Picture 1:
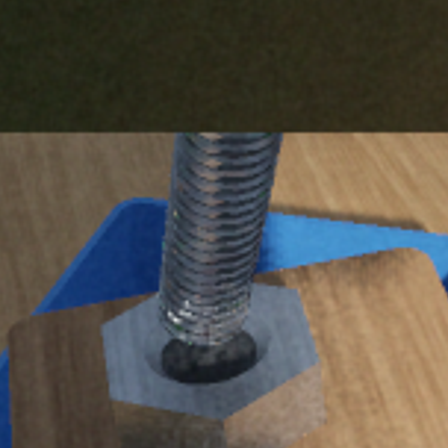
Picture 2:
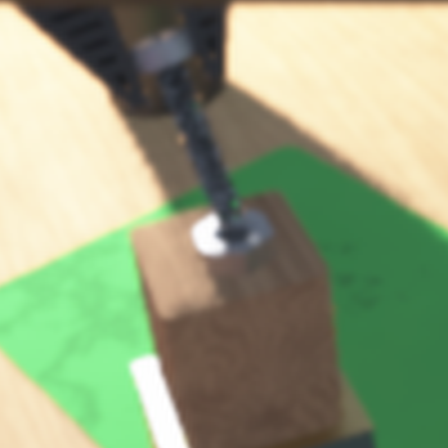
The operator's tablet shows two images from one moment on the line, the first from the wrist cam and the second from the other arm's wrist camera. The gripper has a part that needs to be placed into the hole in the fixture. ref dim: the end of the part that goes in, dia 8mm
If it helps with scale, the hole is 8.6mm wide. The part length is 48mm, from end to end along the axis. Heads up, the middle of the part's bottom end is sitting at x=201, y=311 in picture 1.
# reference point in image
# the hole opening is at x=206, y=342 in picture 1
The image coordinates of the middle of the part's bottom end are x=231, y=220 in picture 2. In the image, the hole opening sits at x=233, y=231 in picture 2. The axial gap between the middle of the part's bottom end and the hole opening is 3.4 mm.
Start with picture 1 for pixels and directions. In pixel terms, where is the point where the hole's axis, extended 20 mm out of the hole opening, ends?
x=175, y=150
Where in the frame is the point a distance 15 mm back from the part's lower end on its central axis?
x=218, y=202
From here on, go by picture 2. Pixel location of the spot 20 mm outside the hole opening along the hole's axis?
x=222, y=162
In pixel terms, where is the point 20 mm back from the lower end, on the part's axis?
x=201, y=147
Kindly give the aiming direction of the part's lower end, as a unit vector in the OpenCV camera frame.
[0.34, 0.90, 0.28]
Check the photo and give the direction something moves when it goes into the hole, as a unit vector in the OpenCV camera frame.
[0.07, 0.85, 0.53]
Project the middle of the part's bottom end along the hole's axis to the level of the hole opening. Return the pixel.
x=233, y=231
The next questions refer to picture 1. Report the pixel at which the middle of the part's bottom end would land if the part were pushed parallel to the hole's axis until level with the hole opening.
x=206, y=341
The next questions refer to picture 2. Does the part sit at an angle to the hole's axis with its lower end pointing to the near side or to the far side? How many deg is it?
17° to the near side
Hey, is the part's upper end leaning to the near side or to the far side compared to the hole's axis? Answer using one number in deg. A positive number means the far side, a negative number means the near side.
17
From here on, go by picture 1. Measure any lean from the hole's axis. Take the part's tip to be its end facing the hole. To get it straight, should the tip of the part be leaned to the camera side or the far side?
Lean it 19° to the camera side.
